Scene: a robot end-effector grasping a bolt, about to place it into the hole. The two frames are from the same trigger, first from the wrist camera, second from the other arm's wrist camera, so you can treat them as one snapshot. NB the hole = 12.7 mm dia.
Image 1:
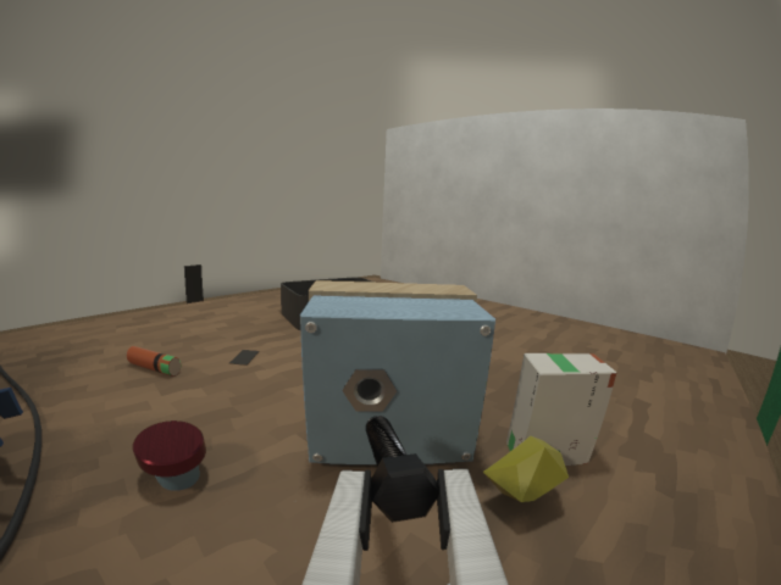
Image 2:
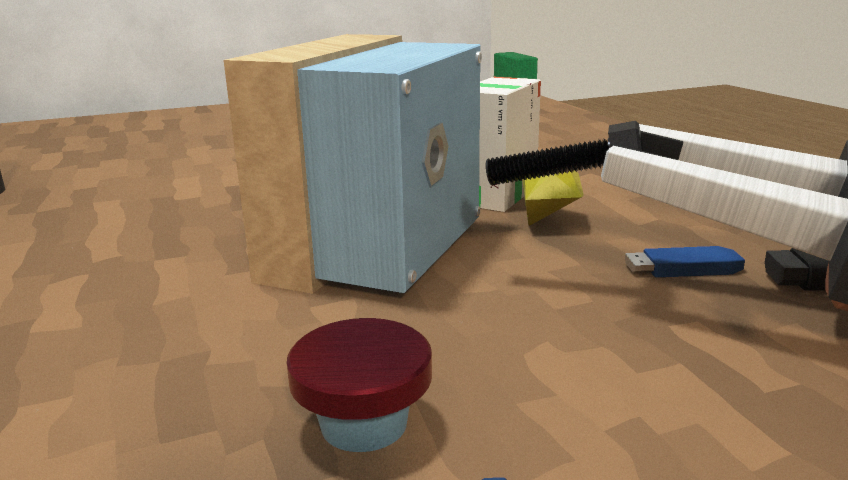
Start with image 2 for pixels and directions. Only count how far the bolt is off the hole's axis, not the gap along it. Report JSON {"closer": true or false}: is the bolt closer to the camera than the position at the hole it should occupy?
{"closer": false}
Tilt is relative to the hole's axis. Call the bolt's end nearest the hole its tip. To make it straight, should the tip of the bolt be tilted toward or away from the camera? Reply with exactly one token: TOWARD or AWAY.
AWAY
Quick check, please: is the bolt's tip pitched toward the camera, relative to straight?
Yes
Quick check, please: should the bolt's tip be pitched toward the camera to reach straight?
No
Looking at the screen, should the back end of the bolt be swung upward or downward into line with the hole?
downward
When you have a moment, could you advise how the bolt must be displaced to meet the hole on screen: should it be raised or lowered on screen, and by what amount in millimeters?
Raised, 5.6 mm
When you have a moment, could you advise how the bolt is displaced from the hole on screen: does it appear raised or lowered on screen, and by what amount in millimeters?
Lowered, 5.6 mm
